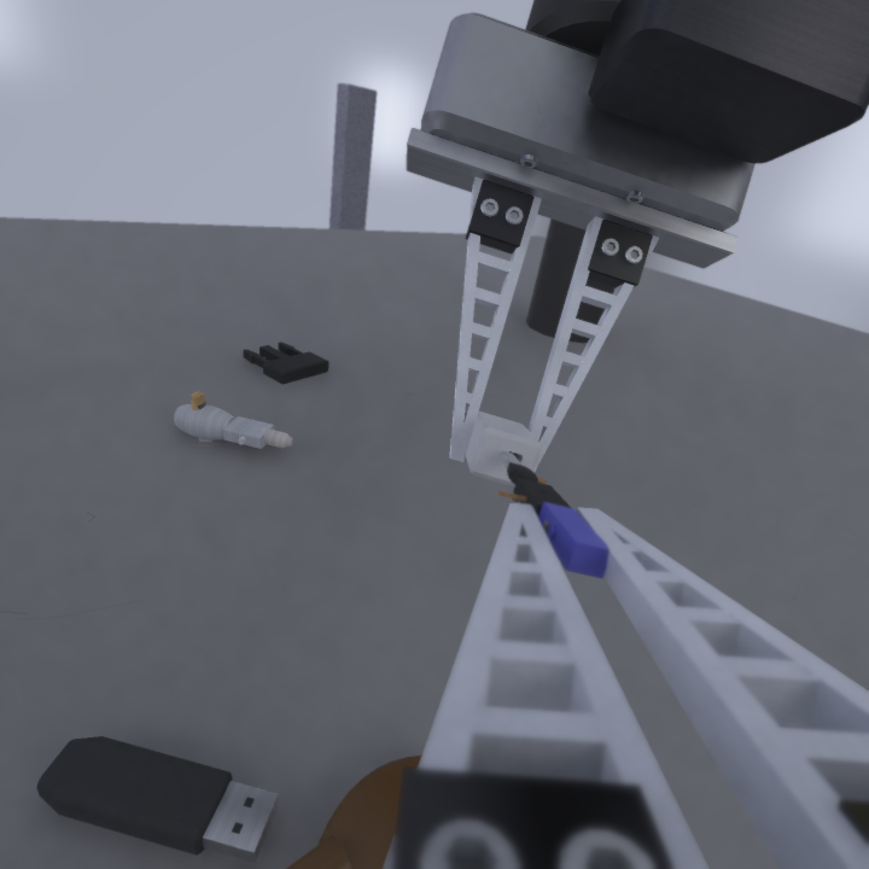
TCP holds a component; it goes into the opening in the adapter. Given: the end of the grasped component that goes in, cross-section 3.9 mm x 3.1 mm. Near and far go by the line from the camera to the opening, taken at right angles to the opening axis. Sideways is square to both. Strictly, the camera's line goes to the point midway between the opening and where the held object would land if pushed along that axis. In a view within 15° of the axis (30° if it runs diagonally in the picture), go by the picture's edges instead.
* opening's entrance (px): x=514, y=458
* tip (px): x=505, y=455
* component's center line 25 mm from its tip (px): x=527, y=482
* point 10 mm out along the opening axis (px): x=520, y=467
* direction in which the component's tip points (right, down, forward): [-0.08, -0.22, 0.97]
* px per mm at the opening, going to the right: 3.6
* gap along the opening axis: 0.9 mm
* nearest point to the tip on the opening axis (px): x=514, y=458
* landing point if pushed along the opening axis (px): x=505, y=454
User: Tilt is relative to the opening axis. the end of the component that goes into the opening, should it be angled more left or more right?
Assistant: right
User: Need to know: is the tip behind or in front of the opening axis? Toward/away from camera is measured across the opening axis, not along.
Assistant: in front
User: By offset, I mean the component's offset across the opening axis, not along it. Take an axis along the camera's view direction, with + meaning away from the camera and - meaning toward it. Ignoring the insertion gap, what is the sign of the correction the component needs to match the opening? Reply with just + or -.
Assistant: +
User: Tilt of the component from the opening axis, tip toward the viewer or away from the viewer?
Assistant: toward
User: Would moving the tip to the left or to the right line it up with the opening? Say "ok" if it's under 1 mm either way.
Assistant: right
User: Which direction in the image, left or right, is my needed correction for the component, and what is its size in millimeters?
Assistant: Right, 1.7 mm
